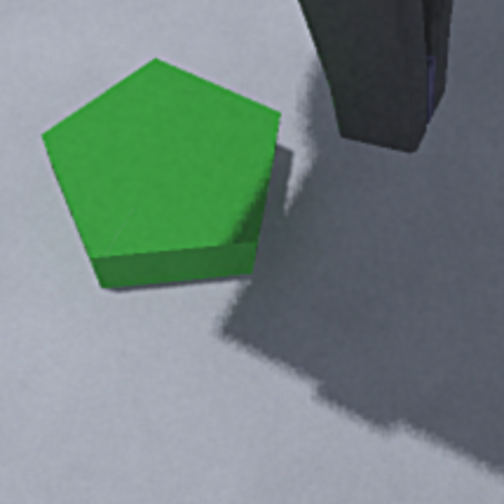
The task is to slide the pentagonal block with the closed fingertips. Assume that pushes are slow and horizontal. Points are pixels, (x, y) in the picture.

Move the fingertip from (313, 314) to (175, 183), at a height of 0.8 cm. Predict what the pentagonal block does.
It slides along with almost no turn.
